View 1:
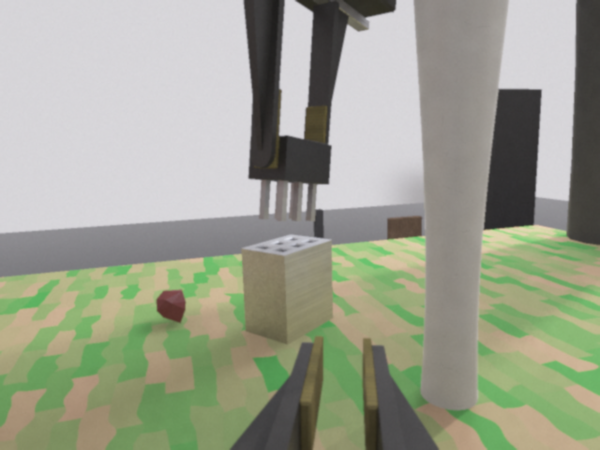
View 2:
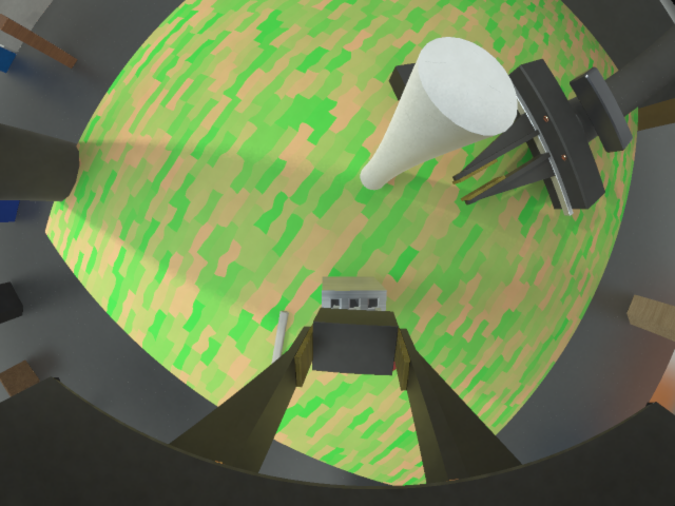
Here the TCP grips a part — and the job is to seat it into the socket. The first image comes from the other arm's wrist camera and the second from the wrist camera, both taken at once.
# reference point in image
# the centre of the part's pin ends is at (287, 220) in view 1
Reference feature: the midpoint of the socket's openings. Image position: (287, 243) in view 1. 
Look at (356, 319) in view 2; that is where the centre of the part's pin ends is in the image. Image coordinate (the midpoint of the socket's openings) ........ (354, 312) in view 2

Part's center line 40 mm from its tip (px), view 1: (292, 144)
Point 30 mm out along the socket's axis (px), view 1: (286, 188)
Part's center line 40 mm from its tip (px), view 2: (354, 349)
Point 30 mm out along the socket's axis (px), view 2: (360, 330)
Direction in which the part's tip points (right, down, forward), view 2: [0.12, -0.10, 0.99]
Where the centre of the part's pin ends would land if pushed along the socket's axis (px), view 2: (354, 312)
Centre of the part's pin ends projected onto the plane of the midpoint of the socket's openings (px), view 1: (288, 244)
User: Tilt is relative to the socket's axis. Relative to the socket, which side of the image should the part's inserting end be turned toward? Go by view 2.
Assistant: Left
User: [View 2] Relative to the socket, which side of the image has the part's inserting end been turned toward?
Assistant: Right
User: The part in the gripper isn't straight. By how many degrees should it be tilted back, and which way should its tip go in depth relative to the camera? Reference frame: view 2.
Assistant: 3.0°, tip toward the camera
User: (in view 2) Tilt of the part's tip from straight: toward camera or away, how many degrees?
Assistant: Away, 3.0°
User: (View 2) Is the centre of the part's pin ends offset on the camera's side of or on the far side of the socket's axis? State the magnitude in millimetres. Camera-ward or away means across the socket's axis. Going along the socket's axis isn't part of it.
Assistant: Camera's side, 0.3 mm
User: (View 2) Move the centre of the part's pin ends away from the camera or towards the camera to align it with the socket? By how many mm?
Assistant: Away, 0.3 mm
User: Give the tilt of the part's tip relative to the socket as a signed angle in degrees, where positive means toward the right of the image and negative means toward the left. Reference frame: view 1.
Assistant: -5.4°
